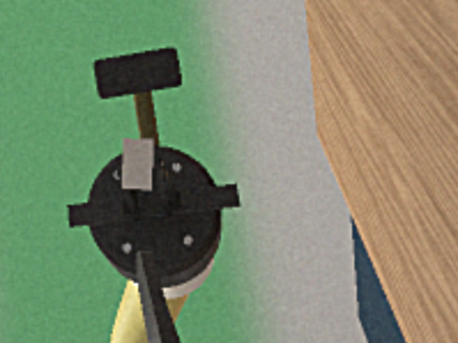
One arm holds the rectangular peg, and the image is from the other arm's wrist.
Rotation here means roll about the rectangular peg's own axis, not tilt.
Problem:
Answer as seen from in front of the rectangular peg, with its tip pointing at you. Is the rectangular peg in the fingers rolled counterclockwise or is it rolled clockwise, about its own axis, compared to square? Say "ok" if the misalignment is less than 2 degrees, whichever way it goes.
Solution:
clockwise

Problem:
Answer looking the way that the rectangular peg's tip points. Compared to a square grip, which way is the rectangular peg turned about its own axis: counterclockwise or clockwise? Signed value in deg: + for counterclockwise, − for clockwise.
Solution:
11
